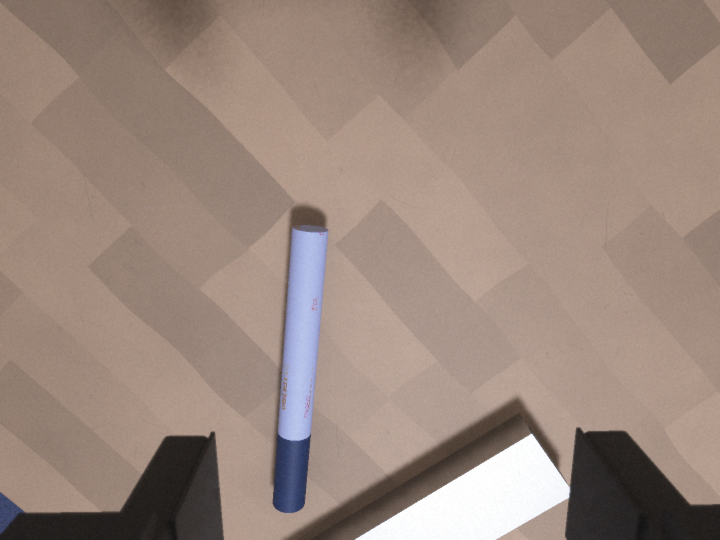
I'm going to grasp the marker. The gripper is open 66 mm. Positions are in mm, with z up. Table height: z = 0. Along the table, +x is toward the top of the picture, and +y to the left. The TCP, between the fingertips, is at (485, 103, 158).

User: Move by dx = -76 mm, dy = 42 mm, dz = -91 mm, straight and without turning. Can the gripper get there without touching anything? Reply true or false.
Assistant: true

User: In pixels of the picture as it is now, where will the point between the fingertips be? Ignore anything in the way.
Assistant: (263, 508)

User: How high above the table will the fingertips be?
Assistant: 67 mm

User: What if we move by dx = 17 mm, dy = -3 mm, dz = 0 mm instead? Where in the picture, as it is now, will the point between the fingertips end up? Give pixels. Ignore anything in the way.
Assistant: (413, 405)

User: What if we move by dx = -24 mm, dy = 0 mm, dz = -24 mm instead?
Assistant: (386, 508)
